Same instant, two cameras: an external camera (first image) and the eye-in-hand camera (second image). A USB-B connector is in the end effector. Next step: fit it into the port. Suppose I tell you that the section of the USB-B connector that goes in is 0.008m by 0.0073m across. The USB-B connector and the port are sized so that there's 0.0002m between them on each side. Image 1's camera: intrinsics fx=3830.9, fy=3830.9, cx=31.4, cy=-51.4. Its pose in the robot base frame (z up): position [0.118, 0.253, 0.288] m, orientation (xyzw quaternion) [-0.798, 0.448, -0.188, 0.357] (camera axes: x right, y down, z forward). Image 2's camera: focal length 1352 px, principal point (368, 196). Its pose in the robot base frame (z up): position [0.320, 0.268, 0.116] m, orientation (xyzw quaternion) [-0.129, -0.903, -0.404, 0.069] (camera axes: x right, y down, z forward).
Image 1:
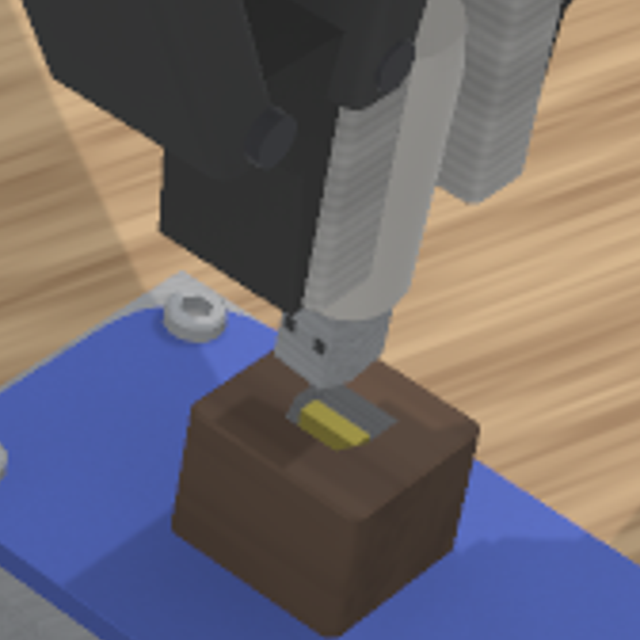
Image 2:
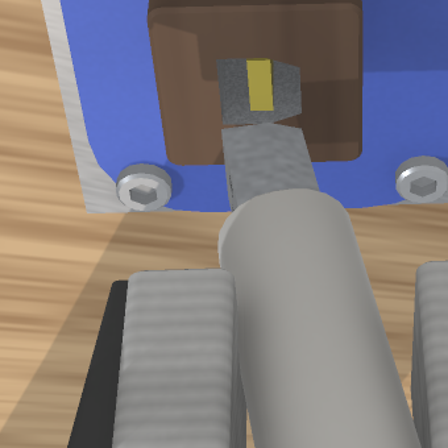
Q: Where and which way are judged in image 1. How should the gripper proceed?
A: Swing the USB-B connector's tail end 11.7° away from the camera, pivoting on its tip. Move the USB-B connector 2 mm right and 1 mm toward the camera. Then push it straight in.
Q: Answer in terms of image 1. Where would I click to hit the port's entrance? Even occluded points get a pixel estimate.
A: (336, 415)
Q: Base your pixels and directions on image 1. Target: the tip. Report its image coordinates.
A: (322, 352)
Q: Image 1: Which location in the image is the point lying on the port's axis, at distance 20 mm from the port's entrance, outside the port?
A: (370, 245)
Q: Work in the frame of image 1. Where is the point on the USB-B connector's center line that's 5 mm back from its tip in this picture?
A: (330, 317)
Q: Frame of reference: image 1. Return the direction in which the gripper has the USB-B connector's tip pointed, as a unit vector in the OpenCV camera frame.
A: [-0.08, 0.69, 0.72]
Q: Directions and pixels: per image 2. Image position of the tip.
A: (263, 156)
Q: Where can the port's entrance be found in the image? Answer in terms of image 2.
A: (260, 91)
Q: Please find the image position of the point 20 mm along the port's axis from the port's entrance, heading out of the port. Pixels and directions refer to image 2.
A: (258, 252)
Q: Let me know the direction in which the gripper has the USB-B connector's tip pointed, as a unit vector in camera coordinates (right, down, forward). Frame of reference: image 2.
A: [-0.21, -0.63, 0.75]
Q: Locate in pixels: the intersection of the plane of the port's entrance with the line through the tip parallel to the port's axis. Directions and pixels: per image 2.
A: (264, 112)
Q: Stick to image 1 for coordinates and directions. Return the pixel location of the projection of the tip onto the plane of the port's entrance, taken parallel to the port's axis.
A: (312, 402)
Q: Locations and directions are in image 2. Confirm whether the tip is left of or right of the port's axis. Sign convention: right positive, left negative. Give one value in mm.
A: 0
